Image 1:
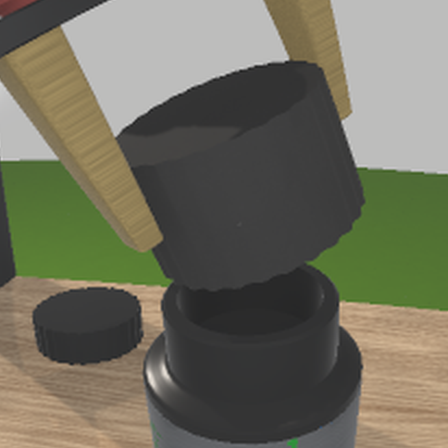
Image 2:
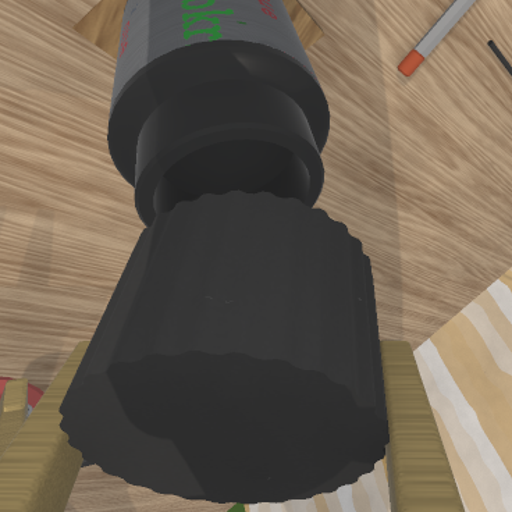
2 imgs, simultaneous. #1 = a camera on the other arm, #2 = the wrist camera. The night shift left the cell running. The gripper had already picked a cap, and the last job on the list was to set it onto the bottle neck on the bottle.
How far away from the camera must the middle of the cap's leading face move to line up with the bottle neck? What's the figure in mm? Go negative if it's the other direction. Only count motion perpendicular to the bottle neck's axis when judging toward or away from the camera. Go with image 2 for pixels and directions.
-3.8

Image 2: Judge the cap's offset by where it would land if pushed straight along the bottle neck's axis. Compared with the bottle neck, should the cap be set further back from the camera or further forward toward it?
Further forward

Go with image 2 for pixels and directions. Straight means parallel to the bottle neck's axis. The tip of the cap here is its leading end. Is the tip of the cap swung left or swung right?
It's swung right.

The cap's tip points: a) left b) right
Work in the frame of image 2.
b

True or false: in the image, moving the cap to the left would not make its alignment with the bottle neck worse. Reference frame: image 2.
True

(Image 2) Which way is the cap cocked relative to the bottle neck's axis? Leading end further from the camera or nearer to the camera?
Further

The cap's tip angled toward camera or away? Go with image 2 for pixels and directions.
away

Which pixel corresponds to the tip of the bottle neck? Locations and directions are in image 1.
(250, 293)

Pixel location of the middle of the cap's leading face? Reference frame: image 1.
(259, 223)

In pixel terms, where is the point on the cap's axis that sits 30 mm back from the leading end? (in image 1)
(210, 108)

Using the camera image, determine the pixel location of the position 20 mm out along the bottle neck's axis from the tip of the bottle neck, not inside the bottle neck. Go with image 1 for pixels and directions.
(246, 221)

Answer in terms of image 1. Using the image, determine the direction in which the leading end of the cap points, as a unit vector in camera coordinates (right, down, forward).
[0.42, 0.75, 0.51]

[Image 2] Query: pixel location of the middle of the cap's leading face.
(253, 280)

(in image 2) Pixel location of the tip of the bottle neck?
(235, 196)

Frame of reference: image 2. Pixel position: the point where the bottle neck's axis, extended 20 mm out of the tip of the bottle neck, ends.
(246, 269)

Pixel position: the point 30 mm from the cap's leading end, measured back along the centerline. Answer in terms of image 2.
(227, 441)

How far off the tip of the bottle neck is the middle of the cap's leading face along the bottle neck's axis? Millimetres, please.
20.5 mm

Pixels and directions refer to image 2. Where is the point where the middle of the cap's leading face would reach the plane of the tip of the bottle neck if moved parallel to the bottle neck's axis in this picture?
(241, 205)

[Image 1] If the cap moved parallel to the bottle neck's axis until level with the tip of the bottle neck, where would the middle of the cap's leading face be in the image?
(262, 298)

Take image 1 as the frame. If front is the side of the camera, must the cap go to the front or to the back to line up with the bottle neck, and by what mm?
To the back, 2.5 mm.

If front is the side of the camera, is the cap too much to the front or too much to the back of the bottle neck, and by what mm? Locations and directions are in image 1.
Too much to the front, 2.5 mm.
